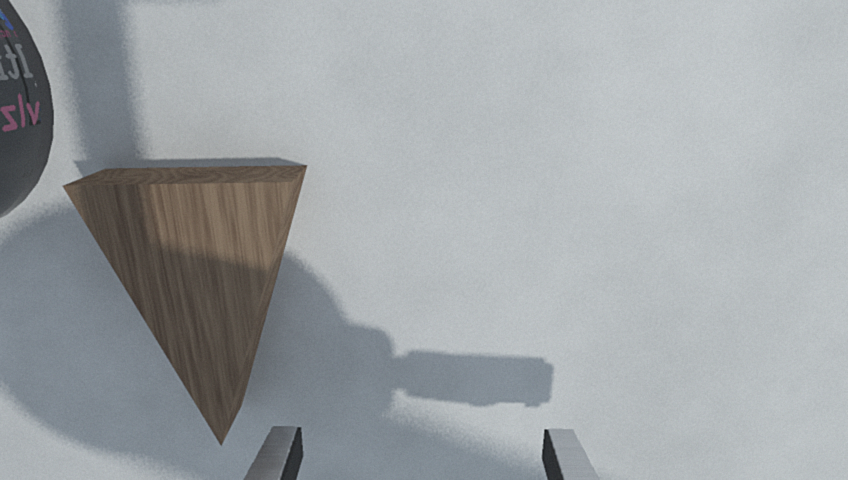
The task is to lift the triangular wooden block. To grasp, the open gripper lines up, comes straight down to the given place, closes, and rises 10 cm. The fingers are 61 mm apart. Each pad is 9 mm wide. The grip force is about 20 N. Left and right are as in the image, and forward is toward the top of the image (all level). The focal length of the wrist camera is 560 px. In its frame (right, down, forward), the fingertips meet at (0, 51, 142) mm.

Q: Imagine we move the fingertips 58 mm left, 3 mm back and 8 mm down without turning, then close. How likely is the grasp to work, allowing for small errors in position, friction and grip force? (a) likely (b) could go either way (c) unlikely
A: a

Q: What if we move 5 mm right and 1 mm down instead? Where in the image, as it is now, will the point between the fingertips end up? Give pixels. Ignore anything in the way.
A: (442, 439)

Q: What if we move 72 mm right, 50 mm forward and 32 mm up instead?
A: (842, 326)

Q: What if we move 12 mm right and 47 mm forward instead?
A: (474, 273)

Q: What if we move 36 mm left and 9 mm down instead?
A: (288, 419)

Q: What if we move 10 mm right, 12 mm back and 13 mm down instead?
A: (458, 446)
